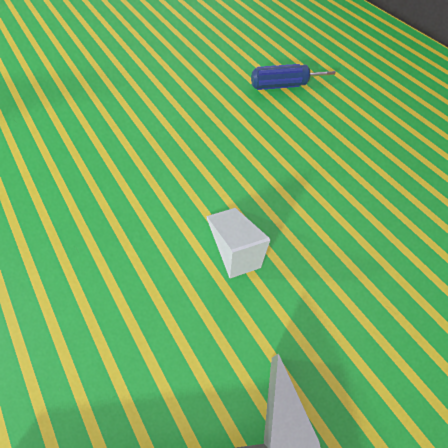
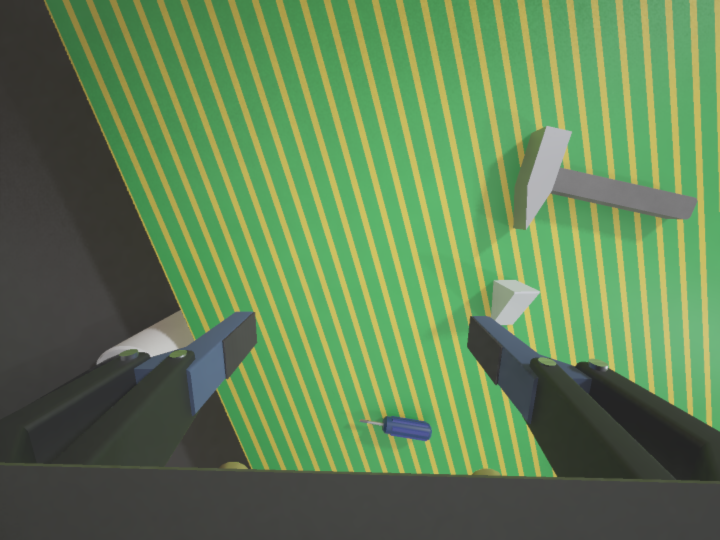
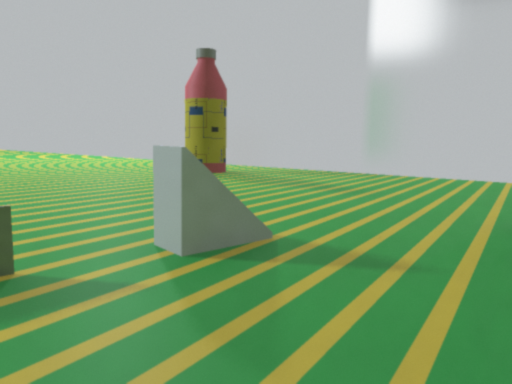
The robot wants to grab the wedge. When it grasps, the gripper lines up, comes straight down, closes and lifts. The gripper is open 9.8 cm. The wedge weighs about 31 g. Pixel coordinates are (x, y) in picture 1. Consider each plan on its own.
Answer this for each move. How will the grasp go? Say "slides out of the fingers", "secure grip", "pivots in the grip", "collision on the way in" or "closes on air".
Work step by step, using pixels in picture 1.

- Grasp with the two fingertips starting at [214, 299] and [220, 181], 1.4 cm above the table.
Way in: clear.
The fingers overlap it by 2.8 cm from their tips.
They meet a corner or a slope.
That's too steep for friction to hold.
Answer: slides out of the fingers

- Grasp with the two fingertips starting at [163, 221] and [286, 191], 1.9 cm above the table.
Way in: clear.
Between the pads: nothing. They close 0.5 cm short of it.
Answer: closes on air

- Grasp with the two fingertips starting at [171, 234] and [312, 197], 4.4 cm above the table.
Way in: clear.
Between the pads: nothing. They close 0.8 cm short of it.
Answer: closes on air

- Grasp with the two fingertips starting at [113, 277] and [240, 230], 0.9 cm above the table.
Way in: a finger hits the wedge at [249, 225].
Answer: collision on the way in
